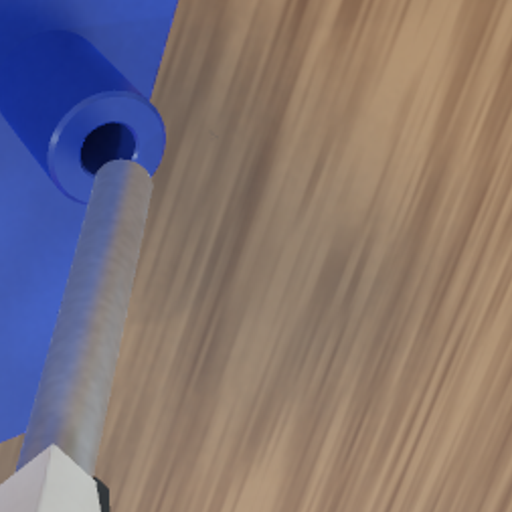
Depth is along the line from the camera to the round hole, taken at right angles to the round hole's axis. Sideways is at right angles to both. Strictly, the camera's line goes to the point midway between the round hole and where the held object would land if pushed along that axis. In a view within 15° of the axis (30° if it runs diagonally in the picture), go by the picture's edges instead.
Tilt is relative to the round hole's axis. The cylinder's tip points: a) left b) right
b
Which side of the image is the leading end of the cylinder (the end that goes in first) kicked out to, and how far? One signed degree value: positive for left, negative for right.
-26.4°
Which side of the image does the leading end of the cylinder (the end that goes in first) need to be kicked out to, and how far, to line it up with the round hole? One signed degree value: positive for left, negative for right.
26.4°
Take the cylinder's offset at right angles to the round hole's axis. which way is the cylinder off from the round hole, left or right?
left
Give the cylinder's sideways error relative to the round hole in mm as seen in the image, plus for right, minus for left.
-0.9 mm
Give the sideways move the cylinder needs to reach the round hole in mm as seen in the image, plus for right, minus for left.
+0.9 mm
